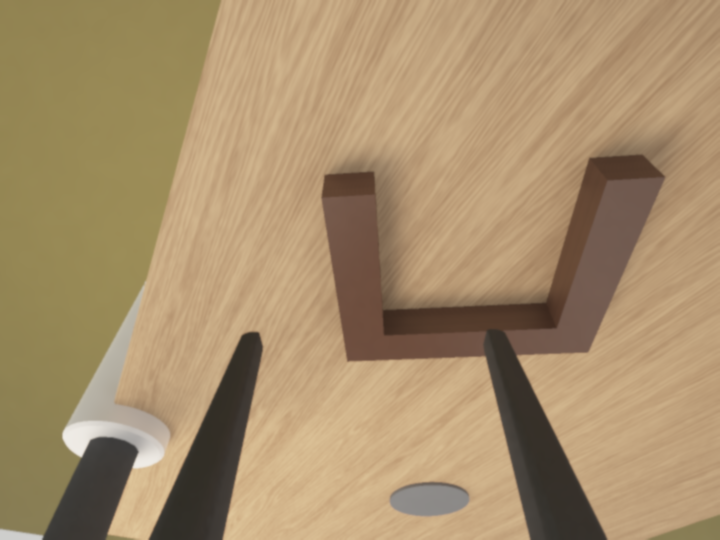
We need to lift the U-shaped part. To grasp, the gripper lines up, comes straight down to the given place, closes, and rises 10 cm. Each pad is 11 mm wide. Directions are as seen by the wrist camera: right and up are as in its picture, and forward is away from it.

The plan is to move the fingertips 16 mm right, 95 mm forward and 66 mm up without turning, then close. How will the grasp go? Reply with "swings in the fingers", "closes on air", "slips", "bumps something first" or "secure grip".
bumps something first

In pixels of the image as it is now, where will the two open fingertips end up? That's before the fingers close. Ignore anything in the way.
(330, 188) and (463, 186)

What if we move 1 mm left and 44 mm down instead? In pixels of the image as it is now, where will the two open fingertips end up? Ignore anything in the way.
(259, 475) and (483, 475)

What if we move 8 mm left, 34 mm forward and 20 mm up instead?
(259, 276) and (438, 274)

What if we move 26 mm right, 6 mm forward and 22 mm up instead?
(343, 271) and (558, 268)

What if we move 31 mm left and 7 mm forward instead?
(175, 336) and (386, 334)
